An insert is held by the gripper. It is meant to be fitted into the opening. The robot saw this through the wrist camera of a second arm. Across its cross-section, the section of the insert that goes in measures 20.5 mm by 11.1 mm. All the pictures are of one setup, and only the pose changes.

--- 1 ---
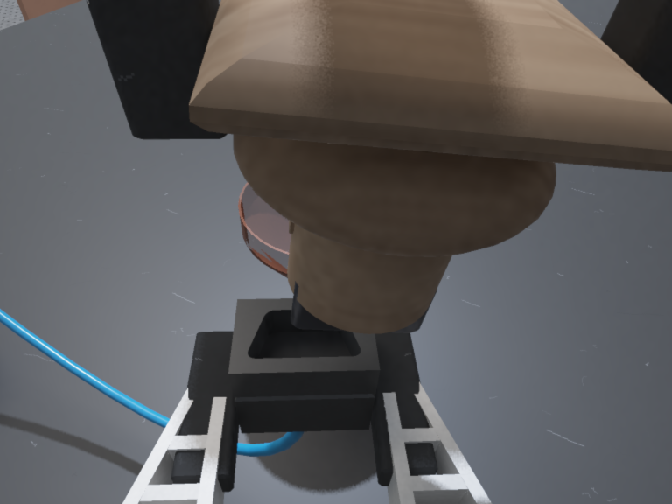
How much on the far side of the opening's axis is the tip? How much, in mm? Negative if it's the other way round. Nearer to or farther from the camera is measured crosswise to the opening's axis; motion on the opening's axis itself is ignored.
-4.3
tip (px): (352, 304)
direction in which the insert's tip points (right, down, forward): [-0.13, 0.68, 0.72]

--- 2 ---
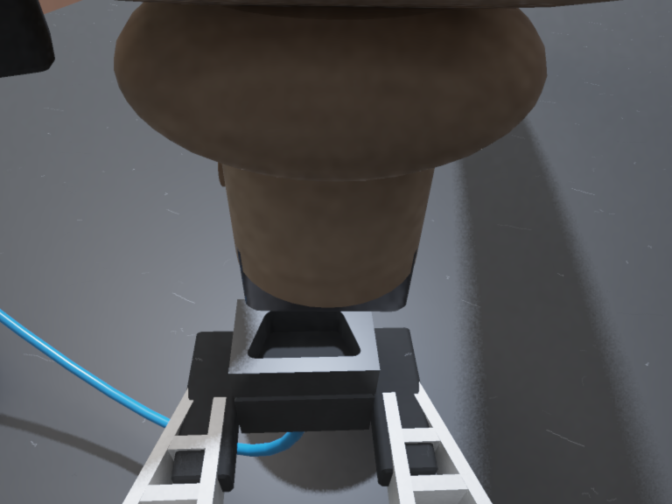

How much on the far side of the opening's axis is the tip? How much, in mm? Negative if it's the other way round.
-11.1
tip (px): (325, 281)
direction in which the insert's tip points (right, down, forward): [-0.01, 0.72, 0.70]

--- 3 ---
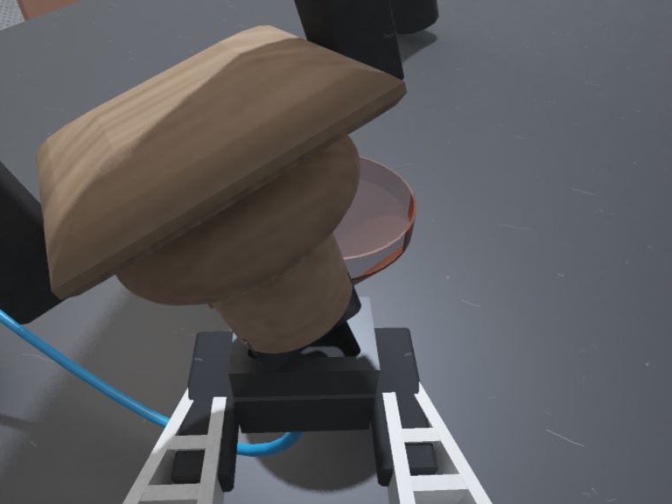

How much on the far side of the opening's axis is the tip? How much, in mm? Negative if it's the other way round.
-0.1
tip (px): (304, 322)
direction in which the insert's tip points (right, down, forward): [0.30, 0.67, 0.68]

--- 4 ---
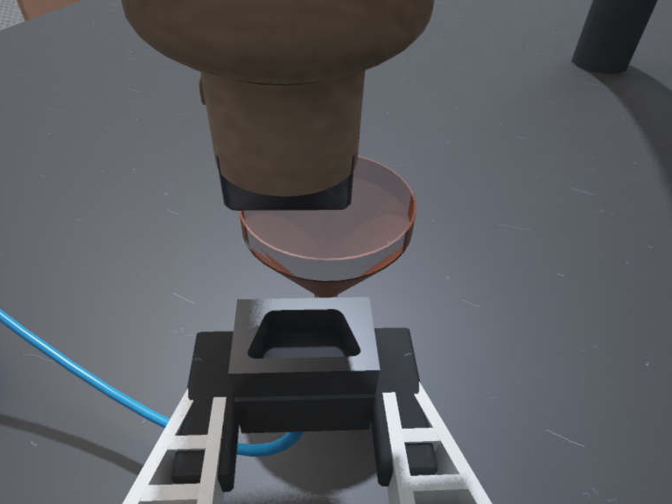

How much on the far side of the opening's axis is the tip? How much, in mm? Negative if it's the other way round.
11.0
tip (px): (288, 190)
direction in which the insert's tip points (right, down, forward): [-0.02, 0.69, 0.72]

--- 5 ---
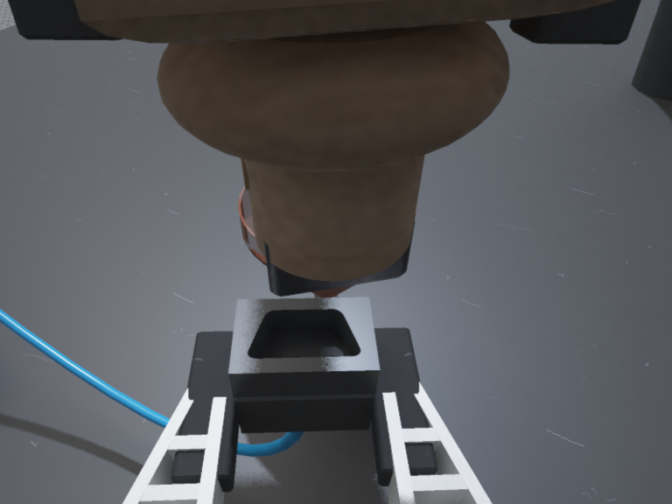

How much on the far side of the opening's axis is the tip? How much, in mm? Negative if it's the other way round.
-3.0
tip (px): (332, 262)
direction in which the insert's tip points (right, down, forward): [0.00, 0.72, 0.70]

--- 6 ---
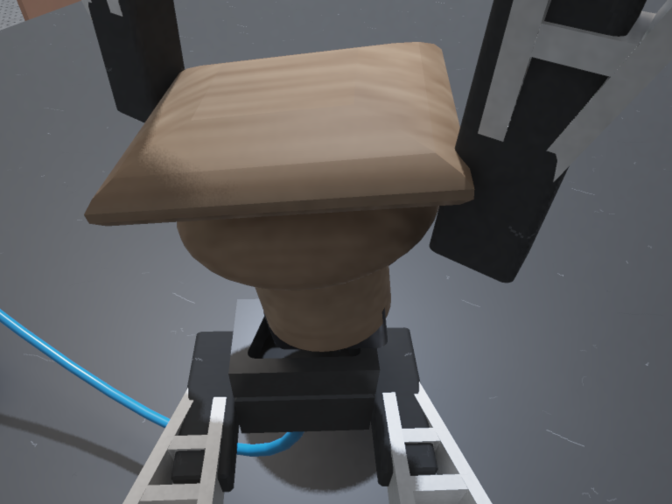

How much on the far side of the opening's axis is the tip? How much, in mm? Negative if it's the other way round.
0.4
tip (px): (332, 325)
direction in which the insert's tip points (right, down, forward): [0.14, 0.70, 0.70]

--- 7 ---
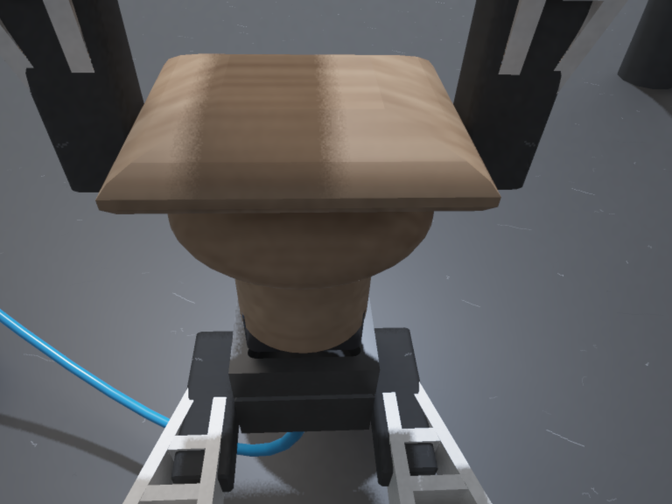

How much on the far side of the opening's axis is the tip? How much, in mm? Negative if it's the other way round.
0.0
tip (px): (304, 327)
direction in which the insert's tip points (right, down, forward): [-0.02, 0.72, 0.70]

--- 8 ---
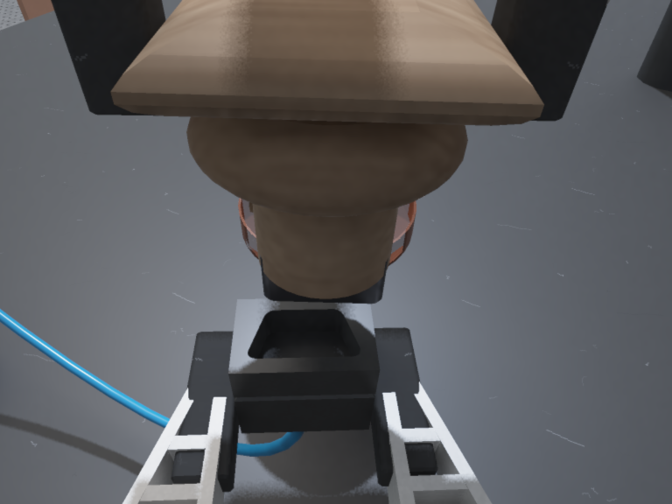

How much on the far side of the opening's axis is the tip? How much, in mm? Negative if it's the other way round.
4.0
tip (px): (323, 280)
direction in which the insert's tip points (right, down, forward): [-0.02, 0.72, 0.70]
